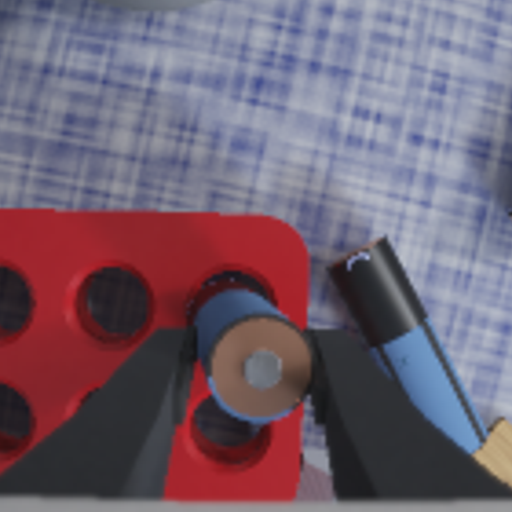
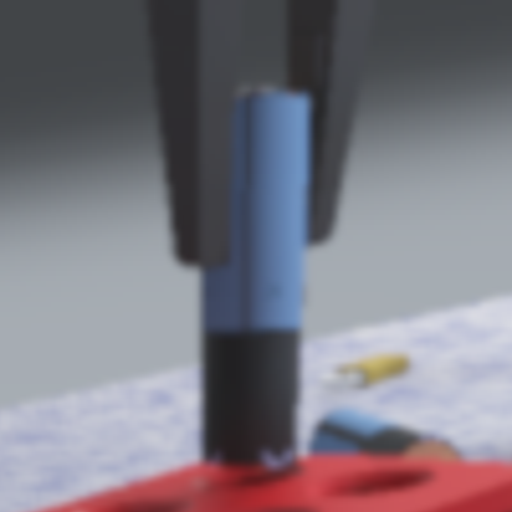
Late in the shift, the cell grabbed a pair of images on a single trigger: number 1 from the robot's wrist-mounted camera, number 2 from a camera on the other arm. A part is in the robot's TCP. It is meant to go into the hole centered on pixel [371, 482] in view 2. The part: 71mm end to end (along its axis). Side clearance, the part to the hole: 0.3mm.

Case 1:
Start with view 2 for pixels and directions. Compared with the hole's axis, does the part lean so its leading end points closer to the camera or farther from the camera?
Closer
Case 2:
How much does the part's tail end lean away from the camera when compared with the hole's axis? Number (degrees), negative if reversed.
+4.4
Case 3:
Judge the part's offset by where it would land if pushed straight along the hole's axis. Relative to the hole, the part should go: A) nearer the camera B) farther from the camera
A
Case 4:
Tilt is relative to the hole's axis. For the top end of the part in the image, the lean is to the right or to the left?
right
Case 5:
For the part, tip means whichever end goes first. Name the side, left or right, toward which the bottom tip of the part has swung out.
left
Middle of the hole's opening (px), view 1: (227, 430)
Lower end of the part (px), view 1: (225, 318)
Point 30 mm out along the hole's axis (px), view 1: (223, 459)
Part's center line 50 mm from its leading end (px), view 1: (248, 350)
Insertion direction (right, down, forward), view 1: [-0.01, -0.16, 0.99]
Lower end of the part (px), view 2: (248, 463)
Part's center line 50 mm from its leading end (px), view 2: (252, 207)
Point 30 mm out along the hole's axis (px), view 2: (361, 324)
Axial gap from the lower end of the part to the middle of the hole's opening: 3.1 mm
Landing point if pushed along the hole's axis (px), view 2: (250, 477)
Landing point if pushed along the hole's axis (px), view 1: (225, 317)
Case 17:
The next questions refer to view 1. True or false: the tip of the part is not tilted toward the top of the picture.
False
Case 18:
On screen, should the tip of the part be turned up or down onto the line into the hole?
down
